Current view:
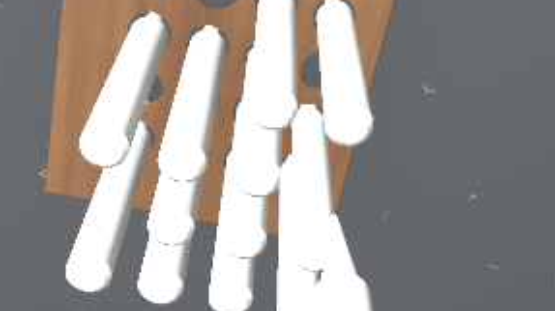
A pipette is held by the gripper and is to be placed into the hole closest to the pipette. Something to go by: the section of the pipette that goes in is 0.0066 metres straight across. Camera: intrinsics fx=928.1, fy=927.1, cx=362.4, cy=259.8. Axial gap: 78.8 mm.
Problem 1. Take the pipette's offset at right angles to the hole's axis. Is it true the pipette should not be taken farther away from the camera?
No
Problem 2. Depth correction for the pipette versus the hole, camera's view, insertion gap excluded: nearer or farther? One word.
farther
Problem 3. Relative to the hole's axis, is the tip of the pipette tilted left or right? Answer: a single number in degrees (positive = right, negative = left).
0
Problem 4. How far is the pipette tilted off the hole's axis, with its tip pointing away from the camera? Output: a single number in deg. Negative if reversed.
0
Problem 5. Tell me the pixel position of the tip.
(334, 218)
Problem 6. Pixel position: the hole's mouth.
(321, 71)
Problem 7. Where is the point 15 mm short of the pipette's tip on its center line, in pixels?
(338, 264)
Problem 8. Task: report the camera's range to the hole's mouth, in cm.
23.4 cm
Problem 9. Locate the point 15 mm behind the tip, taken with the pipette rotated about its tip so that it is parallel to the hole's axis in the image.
(337, 264)
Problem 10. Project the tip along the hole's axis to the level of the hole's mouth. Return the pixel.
(321, 61)
